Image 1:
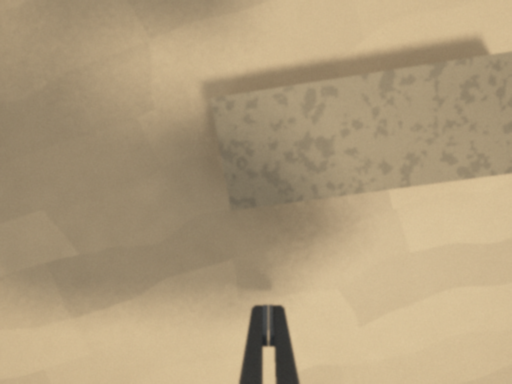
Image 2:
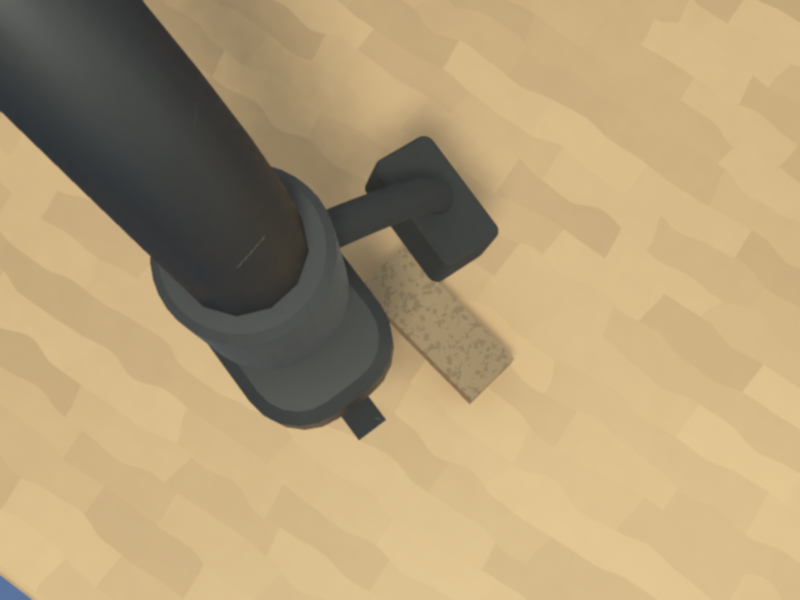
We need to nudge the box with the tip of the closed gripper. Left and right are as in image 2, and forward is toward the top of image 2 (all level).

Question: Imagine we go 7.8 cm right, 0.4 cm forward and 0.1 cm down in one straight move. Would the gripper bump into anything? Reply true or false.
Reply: true
